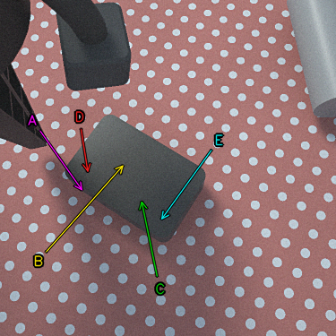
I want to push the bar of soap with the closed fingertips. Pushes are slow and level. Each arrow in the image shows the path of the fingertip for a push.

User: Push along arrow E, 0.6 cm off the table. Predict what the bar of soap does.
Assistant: It slides, and turns clockwise by about 45° (seen from above).
